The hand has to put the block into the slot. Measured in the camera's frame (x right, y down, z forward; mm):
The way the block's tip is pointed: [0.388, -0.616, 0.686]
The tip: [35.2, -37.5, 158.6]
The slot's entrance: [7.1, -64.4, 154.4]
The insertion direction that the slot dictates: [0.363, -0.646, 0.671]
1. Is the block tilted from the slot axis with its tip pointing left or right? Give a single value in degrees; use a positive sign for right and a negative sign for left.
2
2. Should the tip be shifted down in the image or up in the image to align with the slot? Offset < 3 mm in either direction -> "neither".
Up
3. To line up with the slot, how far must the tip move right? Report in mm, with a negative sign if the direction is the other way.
-31.9
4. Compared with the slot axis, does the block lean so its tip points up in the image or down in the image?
Down
